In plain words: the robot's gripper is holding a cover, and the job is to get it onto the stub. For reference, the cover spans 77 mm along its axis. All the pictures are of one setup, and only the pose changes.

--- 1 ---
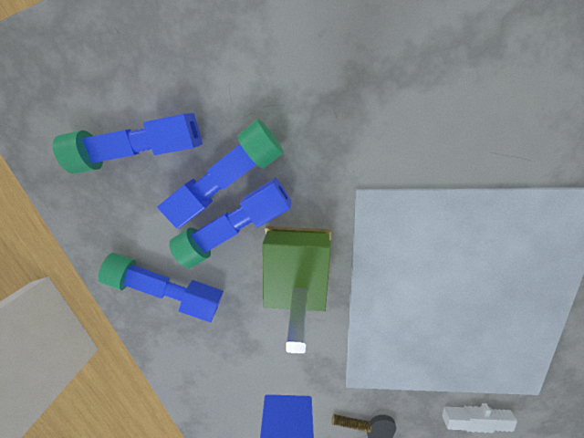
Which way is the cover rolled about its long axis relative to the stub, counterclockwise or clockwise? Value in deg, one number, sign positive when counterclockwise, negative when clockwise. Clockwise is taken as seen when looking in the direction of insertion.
0
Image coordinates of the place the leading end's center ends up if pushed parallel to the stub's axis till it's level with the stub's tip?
(292, 351)

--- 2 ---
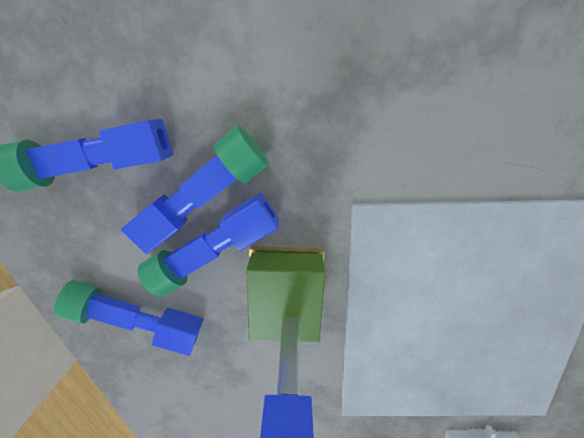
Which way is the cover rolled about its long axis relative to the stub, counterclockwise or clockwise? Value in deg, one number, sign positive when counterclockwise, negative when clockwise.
0
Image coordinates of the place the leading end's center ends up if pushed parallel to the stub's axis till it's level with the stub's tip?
(288, 399)

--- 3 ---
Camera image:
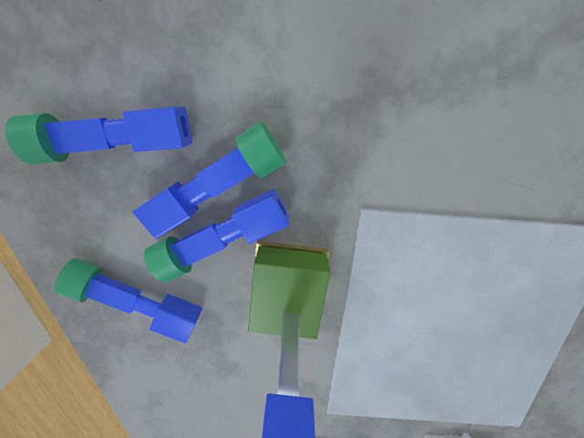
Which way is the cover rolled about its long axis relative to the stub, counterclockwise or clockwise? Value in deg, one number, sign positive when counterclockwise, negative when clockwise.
0
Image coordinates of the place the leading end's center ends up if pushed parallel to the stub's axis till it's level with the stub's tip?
(288, 391)

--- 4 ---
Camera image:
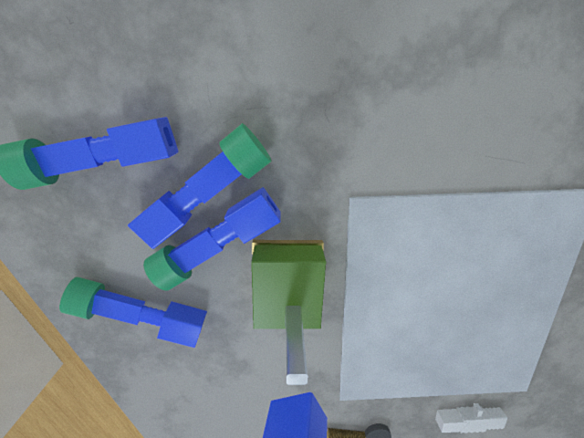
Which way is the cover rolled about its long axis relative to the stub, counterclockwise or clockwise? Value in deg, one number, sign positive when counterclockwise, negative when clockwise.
+28
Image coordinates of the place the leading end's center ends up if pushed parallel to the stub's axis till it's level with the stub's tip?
(297, 379)

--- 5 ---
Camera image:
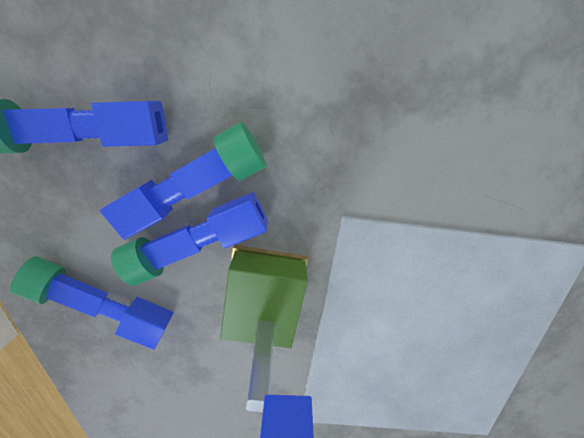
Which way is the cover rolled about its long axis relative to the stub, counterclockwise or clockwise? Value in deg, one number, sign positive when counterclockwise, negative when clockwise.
+9
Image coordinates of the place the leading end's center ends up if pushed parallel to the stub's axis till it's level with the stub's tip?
(287, 404)

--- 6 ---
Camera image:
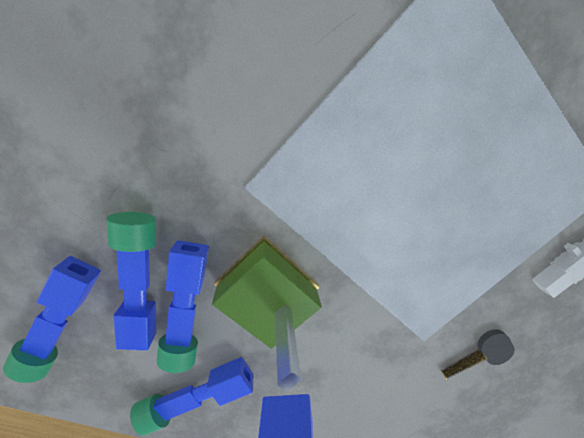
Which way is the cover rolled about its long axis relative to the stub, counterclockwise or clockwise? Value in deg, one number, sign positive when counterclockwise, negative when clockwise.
-38
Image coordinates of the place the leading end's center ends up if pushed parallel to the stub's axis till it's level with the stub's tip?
(286, 389)

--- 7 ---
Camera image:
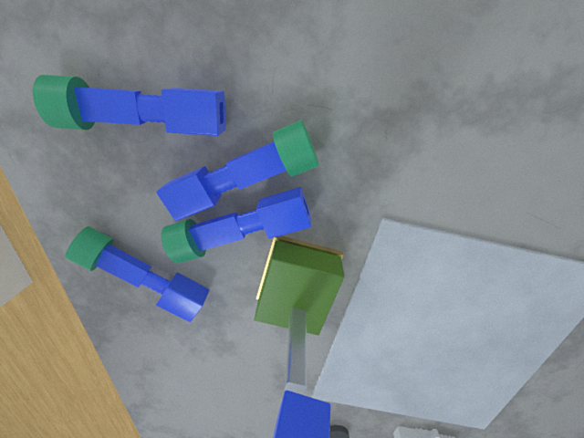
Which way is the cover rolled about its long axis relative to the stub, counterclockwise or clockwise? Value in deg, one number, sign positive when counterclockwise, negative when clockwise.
+4
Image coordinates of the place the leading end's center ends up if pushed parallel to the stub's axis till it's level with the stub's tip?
(304, 378)

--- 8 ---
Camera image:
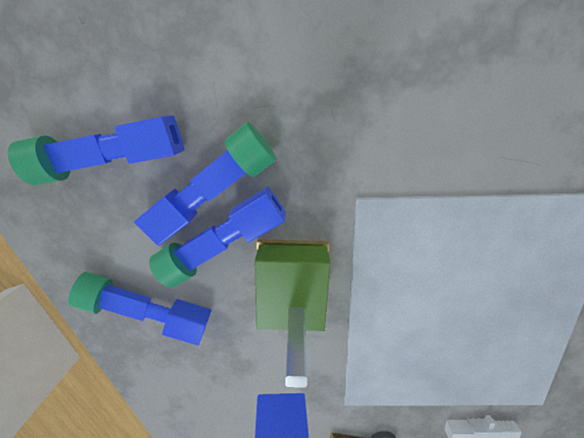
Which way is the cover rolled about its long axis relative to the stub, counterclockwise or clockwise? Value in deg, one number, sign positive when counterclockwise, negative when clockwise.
0
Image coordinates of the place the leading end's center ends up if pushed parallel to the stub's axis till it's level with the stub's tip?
(282, 381)
